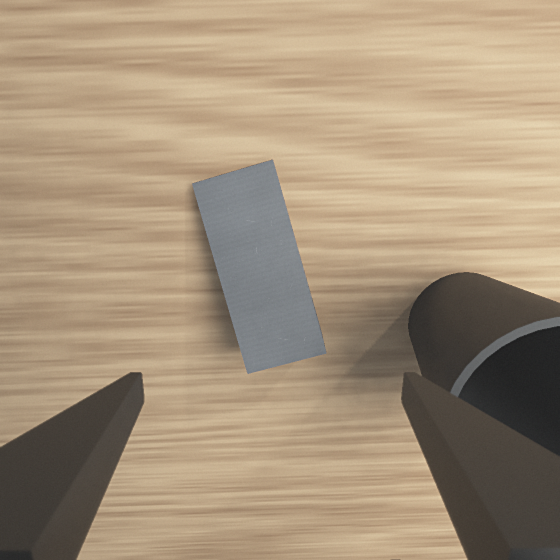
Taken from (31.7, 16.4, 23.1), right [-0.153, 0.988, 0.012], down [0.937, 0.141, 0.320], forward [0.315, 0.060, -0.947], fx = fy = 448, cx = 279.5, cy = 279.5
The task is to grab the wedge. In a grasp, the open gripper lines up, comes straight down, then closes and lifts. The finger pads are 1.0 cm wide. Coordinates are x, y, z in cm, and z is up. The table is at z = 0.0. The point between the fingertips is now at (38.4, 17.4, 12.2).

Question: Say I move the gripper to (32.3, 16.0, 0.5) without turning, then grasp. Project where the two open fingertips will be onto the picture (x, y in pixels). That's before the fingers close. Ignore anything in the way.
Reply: (189, 138) and (339, 139)

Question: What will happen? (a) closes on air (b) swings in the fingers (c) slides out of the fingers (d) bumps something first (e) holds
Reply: a

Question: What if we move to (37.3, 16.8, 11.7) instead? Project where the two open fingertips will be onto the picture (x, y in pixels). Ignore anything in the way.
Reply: (130, 339) and (388, 339)

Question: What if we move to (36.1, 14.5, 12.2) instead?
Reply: (34, 295) and (314, 296)

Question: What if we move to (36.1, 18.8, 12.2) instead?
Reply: (200, 315) and (473, 315)
